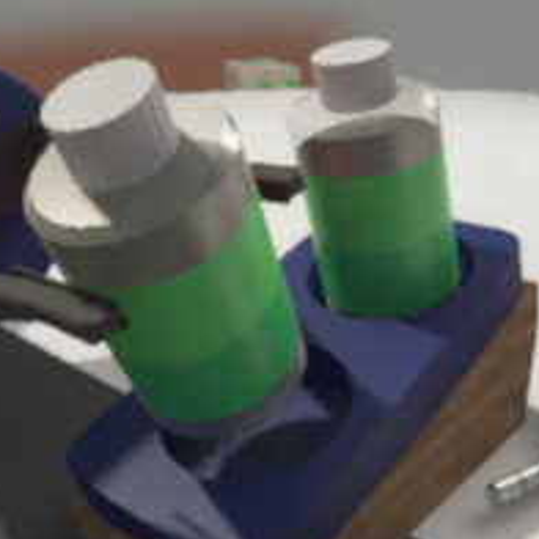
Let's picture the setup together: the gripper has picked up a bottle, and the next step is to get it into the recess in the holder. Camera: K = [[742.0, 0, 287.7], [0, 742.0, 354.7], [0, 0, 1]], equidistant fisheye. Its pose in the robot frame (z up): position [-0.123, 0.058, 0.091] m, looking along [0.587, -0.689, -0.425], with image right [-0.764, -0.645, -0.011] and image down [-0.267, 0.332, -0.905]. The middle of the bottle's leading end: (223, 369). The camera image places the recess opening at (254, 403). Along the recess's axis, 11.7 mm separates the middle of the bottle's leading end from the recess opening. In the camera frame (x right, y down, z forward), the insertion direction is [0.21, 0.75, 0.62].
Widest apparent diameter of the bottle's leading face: 150 px
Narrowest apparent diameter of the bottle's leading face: 118 px

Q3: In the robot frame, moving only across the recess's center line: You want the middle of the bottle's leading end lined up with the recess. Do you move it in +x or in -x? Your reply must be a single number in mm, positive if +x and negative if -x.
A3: -3

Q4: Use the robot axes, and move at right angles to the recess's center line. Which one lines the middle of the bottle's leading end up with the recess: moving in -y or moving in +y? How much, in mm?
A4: 3 mm -y
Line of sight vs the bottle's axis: 39 deg
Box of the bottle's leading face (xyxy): [152, 310, 297, 434]

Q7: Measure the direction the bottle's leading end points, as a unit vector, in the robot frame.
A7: [0.16, -0.48, -0.86]

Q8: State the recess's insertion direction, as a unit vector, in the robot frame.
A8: [0.00, -0.32, -0.95]
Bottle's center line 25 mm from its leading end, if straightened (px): (189, 275)
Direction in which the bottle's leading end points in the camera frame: [0.20, 0.58, 0.79]

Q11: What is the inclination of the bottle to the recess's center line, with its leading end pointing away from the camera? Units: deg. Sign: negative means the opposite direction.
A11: 14

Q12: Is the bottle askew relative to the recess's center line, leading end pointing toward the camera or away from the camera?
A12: Away
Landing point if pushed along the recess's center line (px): (237, 407)
